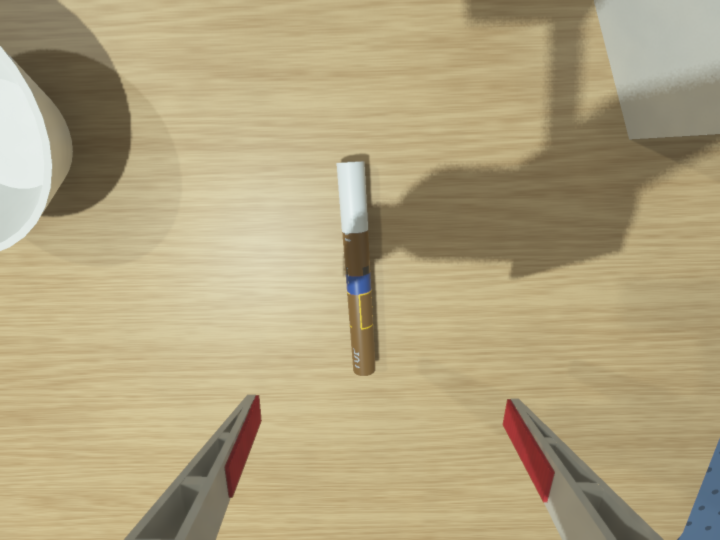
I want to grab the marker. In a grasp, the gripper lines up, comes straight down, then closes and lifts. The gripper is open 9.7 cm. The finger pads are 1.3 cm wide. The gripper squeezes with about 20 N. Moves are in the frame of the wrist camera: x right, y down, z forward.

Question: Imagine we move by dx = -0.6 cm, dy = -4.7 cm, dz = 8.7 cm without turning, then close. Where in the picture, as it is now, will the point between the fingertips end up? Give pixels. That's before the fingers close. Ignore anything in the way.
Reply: (364, 283)

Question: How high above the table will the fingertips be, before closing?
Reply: 0.7 cm

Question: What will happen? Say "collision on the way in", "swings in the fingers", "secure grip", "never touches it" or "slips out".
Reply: secure grip
